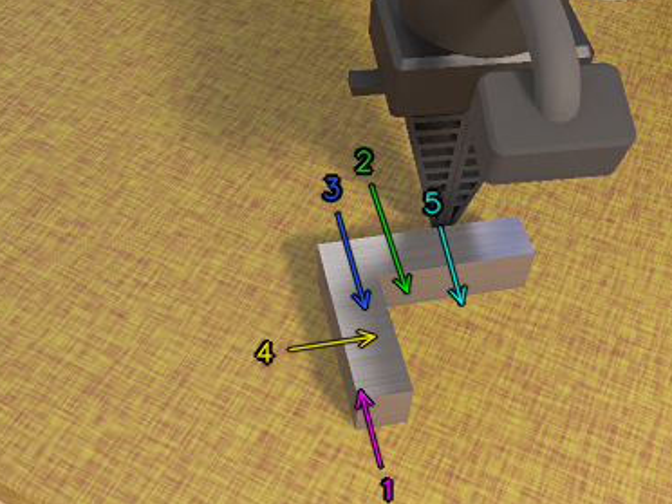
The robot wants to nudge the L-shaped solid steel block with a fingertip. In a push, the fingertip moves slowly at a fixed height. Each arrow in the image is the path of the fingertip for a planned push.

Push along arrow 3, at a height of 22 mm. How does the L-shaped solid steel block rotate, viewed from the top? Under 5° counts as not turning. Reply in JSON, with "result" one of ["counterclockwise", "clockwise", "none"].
{"result": "counterclockwise"}
